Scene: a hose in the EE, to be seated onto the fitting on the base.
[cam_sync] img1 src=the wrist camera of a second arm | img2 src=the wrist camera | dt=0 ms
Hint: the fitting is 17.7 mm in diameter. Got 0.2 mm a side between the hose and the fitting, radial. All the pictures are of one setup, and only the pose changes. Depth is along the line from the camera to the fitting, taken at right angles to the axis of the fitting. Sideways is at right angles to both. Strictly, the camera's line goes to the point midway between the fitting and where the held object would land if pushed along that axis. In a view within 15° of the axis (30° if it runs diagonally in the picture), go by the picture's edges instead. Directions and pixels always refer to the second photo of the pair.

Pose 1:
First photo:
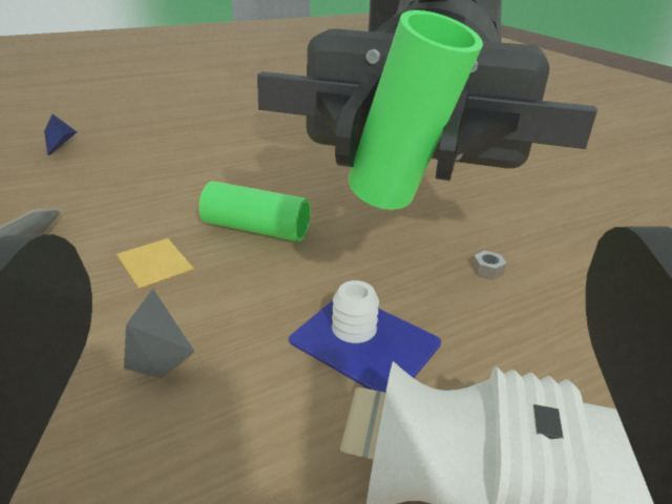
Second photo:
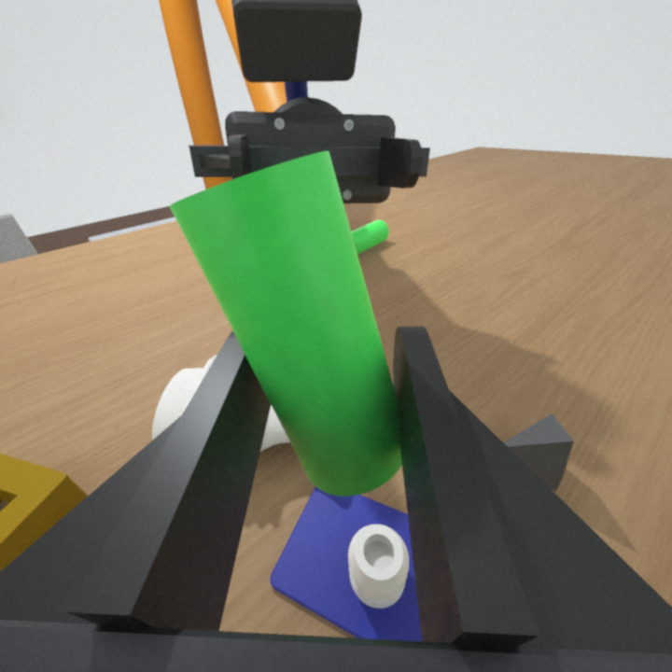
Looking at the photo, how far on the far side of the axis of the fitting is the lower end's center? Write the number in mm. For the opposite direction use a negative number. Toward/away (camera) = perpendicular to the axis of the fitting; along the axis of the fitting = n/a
+2.1

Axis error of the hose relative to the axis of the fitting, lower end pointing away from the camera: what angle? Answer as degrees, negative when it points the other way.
-8
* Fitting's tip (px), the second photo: (378, 550)
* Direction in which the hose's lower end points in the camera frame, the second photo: [0.29, 0.85, 0.44]

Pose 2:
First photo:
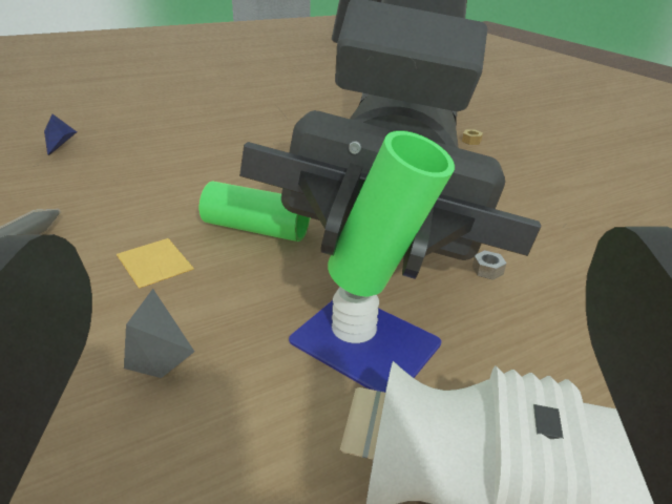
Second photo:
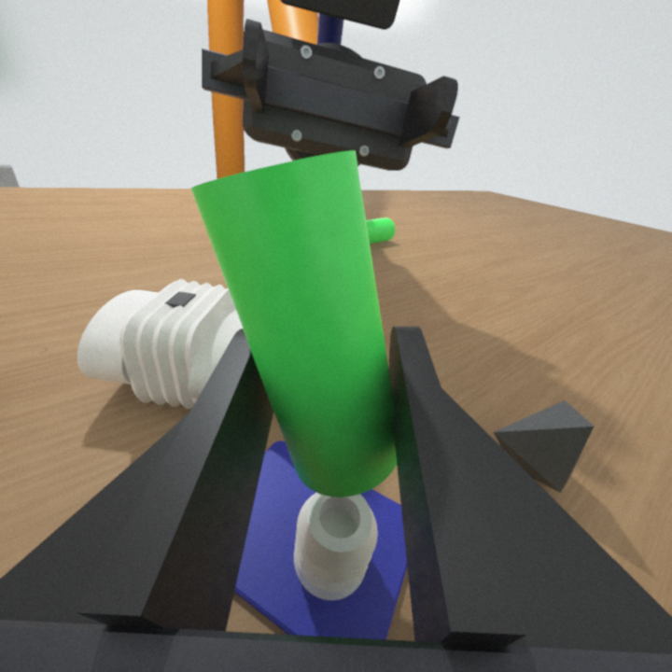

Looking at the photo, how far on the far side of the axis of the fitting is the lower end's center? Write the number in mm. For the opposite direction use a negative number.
+6.2

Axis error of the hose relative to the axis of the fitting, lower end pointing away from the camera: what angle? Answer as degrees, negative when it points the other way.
-2
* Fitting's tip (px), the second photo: (339, 515)
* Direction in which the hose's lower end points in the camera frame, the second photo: [0.20, 0.87, 0.44]

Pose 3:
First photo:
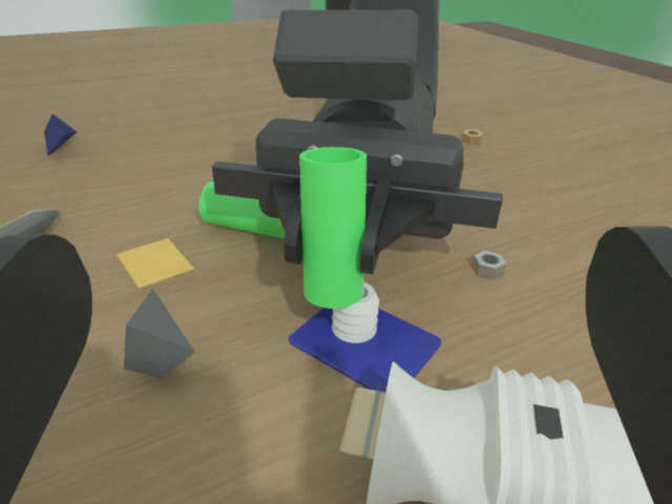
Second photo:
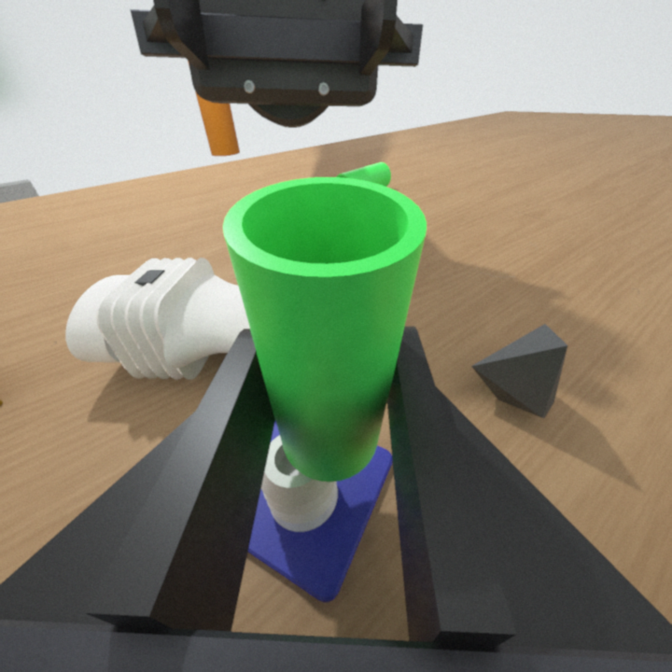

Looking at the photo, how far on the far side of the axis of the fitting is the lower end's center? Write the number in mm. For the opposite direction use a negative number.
+2.9

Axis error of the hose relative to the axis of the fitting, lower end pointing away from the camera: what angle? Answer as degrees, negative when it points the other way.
+9
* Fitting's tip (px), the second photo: (294, 456)
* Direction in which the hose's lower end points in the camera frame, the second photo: [0.00, 0.68, 0.73]

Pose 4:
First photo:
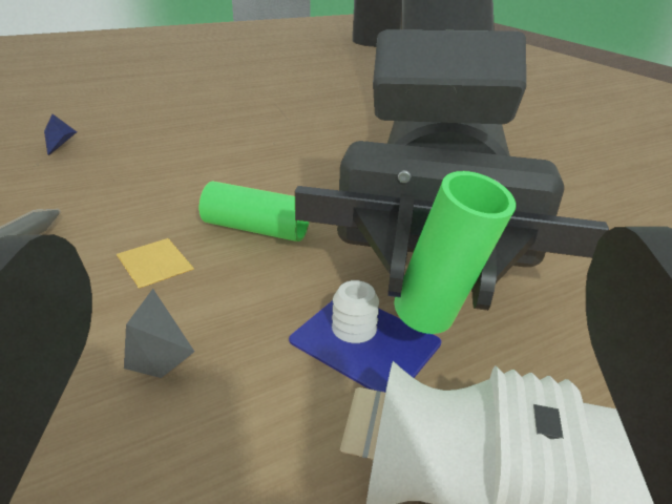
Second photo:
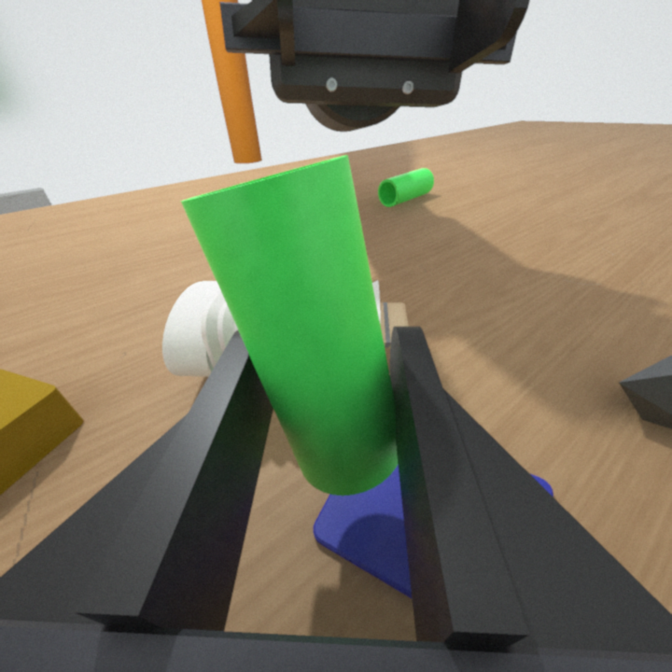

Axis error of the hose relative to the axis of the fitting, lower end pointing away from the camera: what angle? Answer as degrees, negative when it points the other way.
-4
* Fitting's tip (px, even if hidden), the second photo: (483, 492)
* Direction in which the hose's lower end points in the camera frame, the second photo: [0.23, 0.84, 0.48]

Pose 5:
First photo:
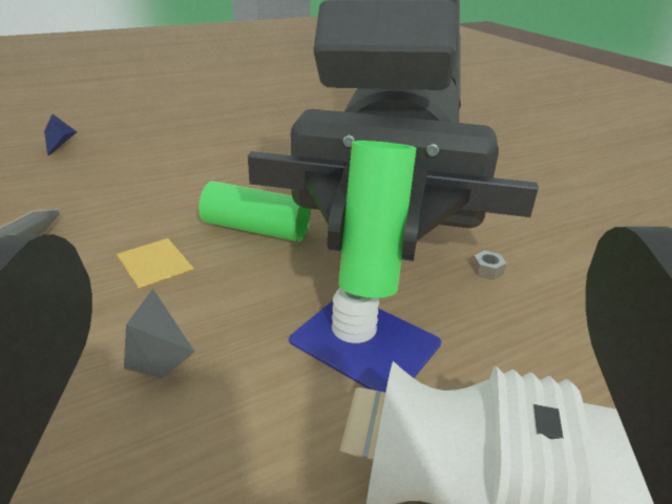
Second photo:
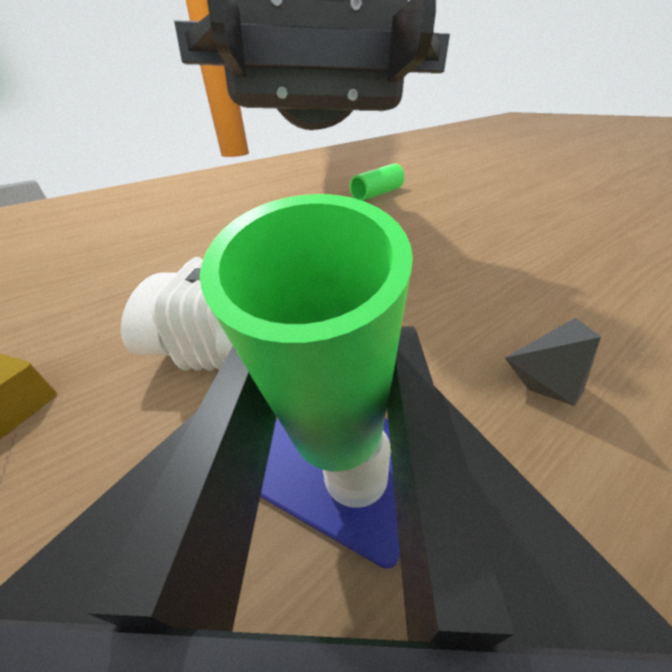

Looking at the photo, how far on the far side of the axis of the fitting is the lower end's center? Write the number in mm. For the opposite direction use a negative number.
+1.5

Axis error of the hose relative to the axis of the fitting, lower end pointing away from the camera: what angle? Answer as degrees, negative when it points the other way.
+16
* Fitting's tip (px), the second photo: (354, 437)
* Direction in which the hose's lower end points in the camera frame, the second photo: [0.06, 0.56, 0.82]
